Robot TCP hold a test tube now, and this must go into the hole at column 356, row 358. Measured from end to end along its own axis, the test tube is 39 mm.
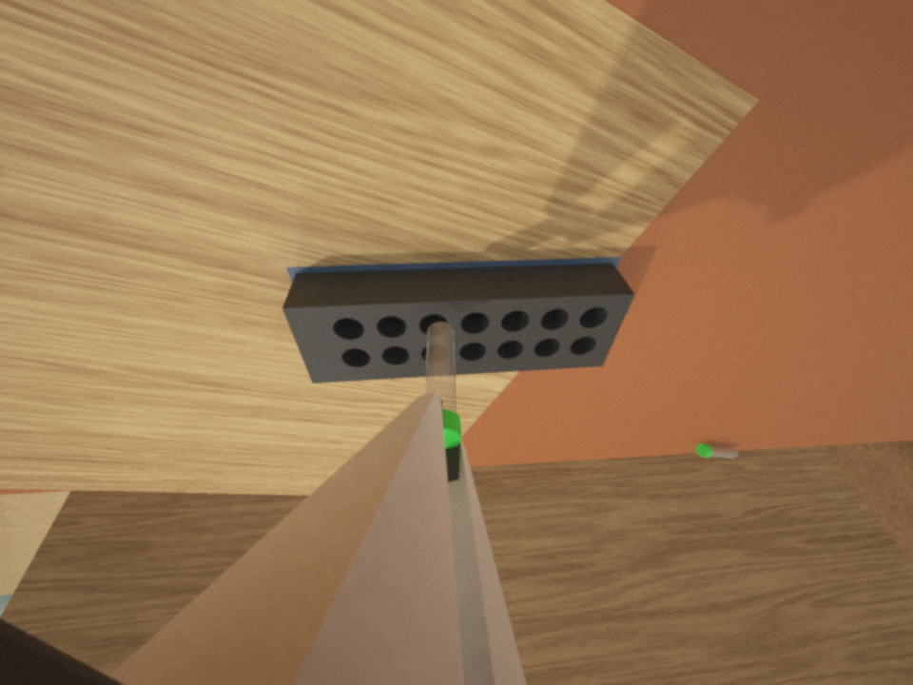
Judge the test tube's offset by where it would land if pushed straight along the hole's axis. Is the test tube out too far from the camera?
No

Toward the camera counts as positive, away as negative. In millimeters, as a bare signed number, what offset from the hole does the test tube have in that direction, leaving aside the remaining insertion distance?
24

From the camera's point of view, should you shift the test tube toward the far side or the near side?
The far side

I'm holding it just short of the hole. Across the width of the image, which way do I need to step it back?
To the left.

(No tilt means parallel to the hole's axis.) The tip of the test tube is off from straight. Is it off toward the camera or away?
toward

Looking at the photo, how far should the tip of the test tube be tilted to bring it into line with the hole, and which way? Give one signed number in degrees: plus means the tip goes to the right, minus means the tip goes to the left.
-3°

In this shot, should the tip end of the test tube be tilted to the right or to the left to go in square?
It should be tilted to the left.

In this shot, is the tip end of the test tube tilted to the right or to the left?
It's tilted to the right.
